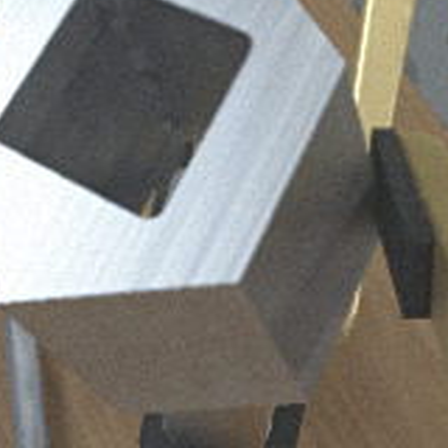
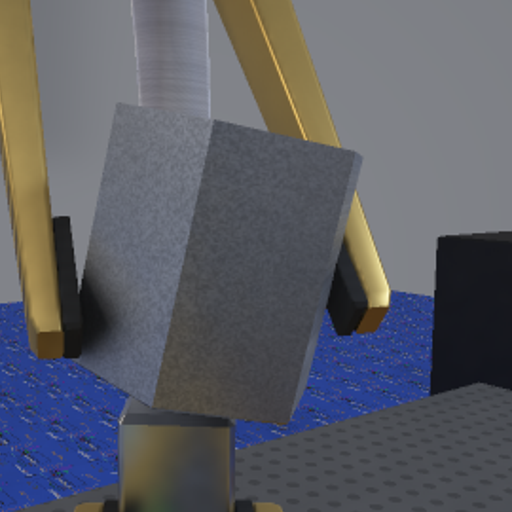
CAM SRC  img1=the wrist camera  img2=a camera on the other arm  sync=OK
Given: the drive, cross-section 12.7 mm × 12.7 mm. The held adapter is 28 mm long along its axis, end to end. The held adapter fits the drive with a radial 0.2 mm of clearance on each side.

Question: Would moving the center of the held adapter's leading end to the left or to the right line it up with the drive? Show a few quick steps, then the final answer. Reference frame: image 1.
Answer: Leading end at (212,239), drive at (226,256)
Gap along the axis ≈ 2.8 mm
Pushed straight on, it lands at (212,249)
Its miss has a component of 13.6 px to the left
Scale that way ≈ 12.02 px/mm
Offset = 13.6 / 12.02 = 1.1 mm
=> right
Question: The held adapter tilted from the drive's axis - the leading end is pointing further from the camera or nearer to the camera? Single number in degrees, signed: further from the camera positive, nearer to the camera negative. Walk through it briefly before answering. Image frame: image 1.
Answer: Leading end at (212,239)
20 mm back along its center line: (152,138)
If it were straight, that would be at (209,153)
The difference has a component of 18.4 px further from the camera
At about 14.6 px/mm, that's 18.4 / 14.6 = 1.3 mm
Its back end leans asin(1.3 / 20) = 4° that way, so its leading end points nearer to the camera
=> -4
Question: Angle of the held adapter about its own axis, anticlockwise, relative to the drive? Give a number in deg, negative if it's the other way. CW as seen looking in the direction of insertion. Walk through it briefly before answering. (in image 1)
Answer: Across its leading end, its midline runs from (127,403) to (285,98)
Matched to the drive, that would run from (161,419) to (255,89)
So it's rolled about 12° clockwise
=> -12
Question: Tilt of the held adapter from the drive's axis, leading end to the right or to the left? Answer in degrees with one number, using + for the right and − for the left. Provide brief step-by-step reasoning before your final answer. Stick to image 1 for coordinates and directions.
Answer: Leading end at (212,239)
20 mm back along its center line: (152,138)
If it were straight, that would be at (209,153)
The difference has a component of 57.8 px to the left
At about 14.74 px/mm, that's 57.8 / 14.74 = 3.9 mm
Its back end leans asin(3.9 / 20) = 11° that way, so its leading end points to the right
=> 11
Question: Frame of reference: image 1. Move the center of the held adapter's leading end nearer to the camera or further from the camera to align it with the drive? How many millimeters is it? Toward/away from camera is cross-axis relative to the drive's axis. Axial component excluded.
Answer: nearer, 0.5 mm
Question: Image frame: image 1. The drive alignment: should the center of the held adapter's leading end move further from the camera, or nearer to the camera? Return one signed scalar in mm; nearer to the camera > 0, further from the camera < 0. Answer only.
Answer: 0.5
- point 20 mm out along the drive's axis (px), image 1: (226,175)
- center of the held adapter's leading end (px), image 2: (190,375)
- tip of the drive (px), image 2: (180,398)
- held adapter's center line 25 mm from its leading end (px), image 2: (239,157)
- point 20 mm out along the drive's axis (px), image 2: (180,223)
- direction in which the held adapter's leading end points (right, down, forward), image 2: [-0.21, 0.97, 0.16]
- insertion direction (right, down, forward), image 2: [0.00, 0.99, 0.14]
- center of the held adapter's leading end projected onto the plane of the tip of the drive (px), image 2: (190,399)
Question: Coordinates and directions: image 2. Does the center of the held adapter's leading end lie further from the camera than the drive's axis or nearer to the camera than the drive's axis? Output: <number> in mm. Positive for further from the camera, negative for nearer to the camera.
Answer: -0.3
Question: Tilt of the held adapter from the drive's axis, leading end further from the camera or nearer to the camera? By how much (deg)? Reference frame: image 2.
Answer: further, 1°
